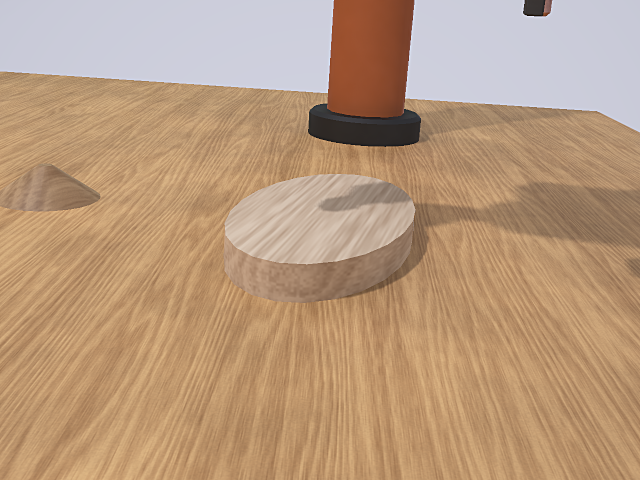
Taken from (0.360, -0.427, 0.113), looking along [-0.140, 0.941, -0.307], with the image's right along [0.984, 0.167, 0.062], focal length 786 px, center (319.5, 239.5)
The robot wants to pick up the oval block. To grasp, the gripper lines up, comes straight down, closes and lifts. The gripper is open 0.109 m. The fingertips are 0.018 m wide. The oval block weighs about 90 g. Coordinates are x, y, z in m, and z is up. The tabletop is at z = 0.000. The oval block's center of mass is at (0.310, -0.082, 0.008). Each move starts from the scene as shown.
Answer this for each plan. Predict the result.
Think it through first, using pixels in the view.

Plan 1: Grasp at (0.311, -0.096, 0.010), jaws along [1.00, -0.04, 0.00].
Open fingertips: (205, 215) and (444, 245)
Their height above the table: 0.010 m
Way in: clear.
The fingers overlap it by 0.005 m from their tips.
Width at the pads: 0.079 m
Once gripped, the pads press on it head-on.
Weight: about 90 g
Center of mass: (324, 226), 0.014 m horizontally from the middle of where it's gripped
The pads can hold that.
Answer: It's held firmly, and lifts cleanly.

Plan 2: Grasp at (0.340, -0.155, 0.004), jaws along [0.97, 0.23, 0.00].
Open fingertips: (223, 291) and (513, 301)
Their height above the table: 0.004 m
Way in: clear.
The fingers overlap it by 0.011 m from their tips.
They only catch its edge, so the first finger pushes it aside.
Answer: A finger catches its edge, and pushes it aside.

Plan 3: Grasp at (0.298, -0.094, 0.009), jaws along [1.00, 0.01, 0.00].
Open fingertips: (178, 215) and (415, 240)
Their height above the table: 0.009 m
Way in: clear.
The fingers overlap it by 0.006 m from their tips.
Width at the pads: 0.080 m
Once gripped, the pads press on it head-on.
Weight: about 90 g
Center of mass: (324, 226), 0.012 m horizontally from the middle of where it's gripped
The pads can hold that.
Answer: It's held firmly, and lifts cleanly.

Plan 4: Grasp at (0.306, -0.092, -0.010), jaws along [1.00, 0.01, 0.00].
Open fingertips: (195, 255) and (429, 282)
Their height above the table: -0.010 m
Way in: a finger hits the table at (444, 270).
Answer: A finger hits the table on the way in.

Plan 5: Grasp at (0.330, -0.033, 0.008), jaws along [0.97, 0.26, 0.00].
Open fingertips: (271, 199) and (479, 206)
Their height above the table: 0.008 m
Way in: a finger hits the oval block at (261, 191).
Answer: A finger hits the oval block on the way in.
